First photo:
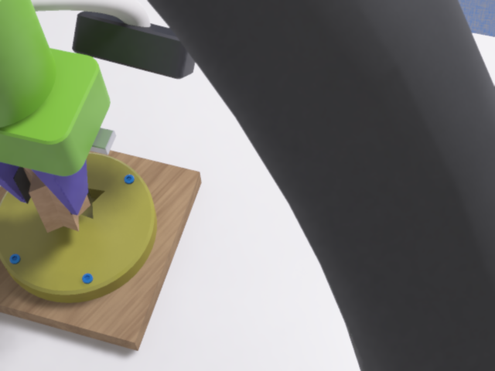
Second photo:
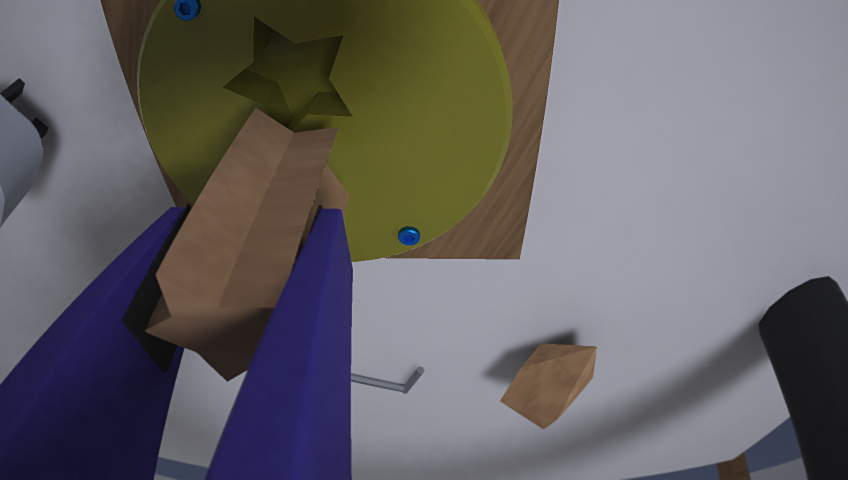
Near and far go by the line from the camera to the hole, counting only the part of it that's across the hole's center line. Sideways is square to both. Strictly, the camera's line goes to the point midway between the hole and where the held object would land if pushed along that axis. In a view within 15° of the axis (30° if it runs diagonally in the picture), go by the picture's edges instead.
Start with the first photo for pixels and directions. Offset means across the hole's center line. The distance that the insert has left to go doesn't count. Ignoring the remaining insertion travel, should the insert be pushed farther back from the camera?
Yes.

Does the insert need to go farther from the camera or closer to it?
Farther from the camera, by 12.8 mm.

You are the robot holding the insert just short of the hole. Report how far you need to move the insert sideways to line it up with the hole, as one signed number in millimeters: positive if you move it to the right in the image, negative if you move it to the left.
+11.0 mm
